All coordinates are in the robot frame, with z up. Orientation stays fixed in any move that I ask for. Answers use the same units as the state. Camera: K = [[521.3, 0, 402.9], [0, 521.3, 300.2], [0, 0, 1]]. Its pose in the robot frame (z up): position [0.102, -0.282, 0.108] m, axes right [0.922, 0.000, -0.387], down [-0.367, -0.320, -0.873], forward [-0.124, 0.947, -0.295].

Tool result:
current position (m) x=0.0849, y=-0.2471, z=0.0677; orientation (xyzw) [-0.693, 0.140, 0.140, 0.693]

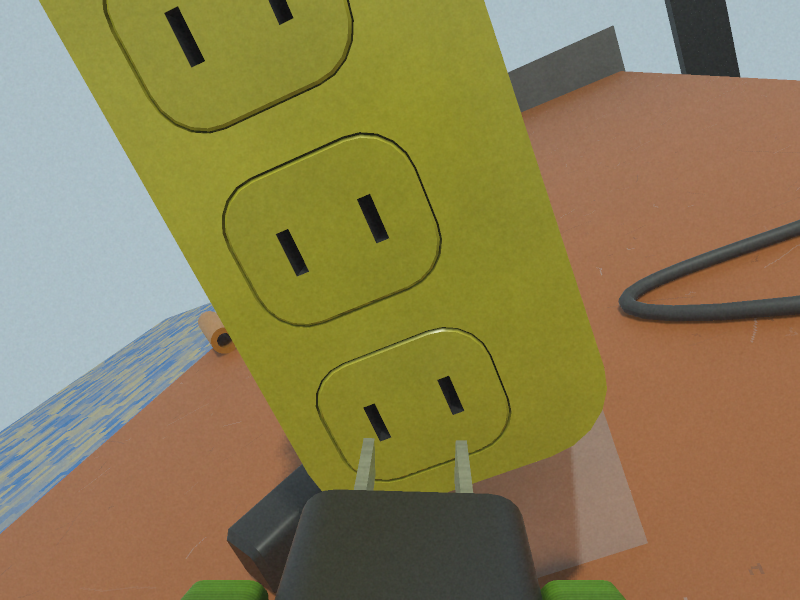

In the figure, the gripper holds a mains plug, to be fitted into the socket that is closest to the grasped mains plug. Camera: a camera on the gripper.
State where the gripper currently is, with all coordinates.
x=0.0849, y=-0.2471, z=0.0677
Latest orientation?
[-0.693, 0.140, 0.140, 0.693]
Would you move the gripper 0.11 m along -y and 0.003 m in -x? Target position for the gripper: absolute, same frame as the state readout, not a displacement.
x=0.0819, y=-0.3571, z=0.0677
